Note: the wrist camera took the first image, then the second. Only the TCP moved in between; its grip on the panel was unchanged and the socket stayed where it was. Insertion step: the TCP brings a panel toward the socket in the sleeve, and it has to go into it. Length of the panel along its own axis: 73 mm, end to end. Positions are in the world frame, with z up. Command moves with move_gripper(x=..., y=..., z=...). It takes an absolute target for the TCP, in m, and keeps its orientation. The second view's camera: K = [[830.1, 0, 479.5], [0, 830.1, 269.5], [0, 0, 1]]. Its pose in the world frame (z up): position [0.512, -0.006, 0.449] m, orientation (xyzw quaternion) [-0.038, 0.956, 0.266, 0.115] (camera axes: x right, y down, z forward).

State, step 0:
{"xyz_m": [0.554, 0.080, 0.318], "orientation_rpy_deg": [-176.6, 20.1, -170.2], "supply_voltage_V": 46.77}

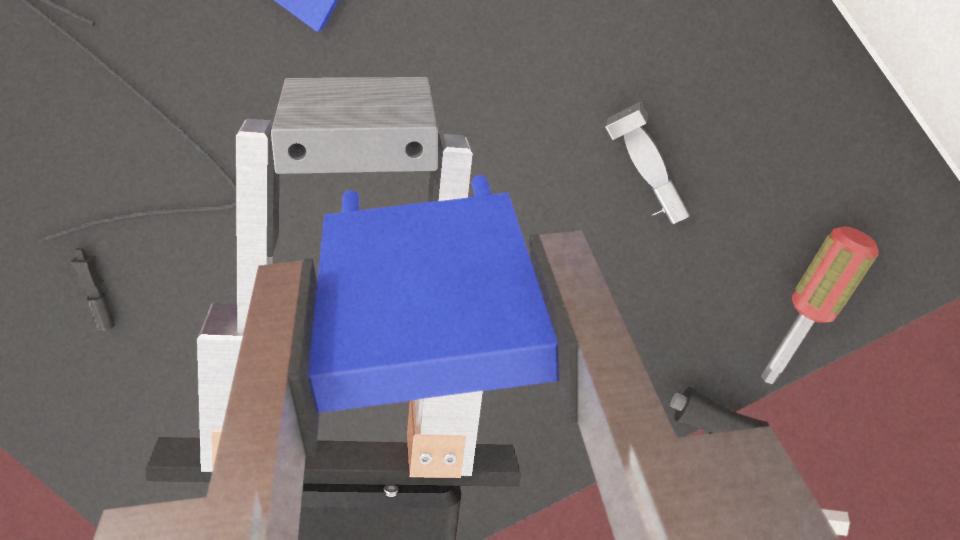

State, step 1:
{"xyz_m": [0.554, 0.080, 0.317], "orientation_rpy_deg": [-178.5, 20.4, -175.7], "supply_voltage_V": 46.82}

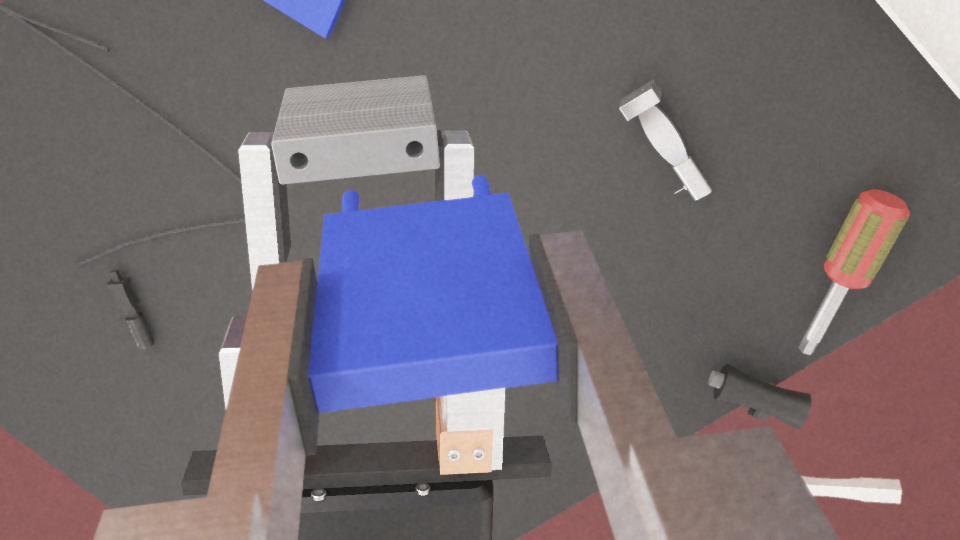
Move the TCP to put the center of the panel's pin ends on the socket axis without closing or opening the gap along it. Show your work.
Now at [0.554, 0.080, 0.317]
Move by [0.014, 0.003, 0.005]
x: 0.554 + 0.014 = 0.568
y: 0.080 + 0.003 = 0.083
z: 0.317 + 0.005 = 0.322
Answer: move_gripper(x=0.568, y=0.083, z=0.322)
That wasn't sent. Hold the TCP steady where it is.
move_gripper(x=0.554, y=0.080, z=0.317)
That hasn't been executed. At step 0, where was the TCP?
[0.554, 0.080, 0.318]
